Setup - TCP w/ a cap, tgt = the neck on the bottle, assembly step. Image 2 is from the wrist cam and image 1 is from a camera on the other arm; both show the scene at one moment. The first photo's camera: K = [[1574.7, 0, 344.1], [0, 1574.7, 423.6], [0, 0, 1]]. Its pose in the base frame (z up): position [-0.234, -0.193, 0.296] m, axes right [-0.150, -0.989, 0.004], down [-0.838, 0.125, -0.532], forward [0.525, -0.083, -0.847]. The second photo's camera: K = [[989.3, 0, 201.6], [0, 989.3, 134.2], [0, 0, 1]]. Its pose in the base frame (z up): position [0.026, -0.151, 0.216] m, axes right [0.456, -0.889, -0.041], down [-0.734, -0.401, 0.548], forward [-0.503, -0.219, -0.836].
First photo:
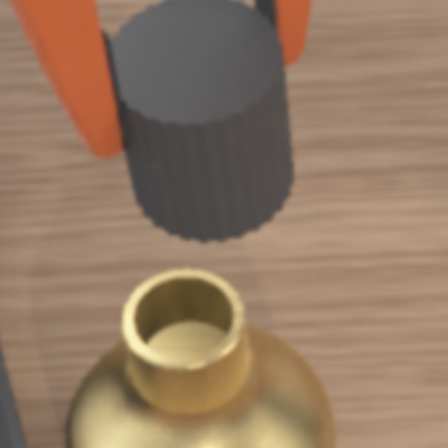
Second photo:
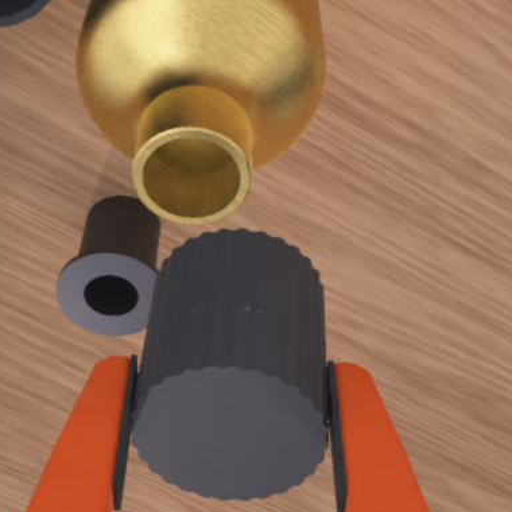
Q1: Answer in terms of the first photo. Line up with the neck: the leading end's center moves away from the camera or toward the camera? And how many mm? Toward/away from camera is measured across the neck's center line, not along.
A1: Toward, 4.3 mm
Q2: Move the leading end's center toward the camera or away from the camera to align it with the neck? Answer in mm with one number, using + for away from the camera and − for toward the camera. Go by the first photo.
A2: -4.3
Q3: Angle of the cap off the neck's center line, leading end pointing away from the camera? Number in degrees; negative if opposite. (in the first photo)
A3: 1
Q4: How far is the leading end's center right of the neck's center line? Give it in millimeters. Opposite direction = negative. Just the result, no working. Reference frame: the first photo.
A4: 7.7
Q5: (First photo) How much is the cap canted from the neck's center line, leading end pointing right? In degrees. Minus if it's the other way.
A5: 2
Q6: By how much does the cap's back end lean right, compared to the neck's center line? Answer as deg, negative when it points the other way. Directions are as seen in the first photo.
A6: -2
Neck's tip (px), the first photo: (183, 316)
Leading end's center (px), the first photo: (213, 178)
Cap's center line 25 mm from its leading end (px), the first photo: (196, 67)
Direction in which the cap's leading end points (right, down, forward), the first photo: [0.03, 0.51, 0.86]
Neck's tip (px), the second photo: (191, 178)
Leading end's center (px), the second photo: (238, 294)
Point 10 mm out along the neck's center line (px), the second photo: (188, 213)
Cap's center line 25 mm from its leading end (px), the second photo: (229, 423)
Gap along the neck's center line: 30.2 mm
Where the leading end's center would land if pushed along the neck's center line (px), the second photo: (240, 179)
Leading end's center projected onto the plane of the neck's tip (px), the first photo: (225, 292)
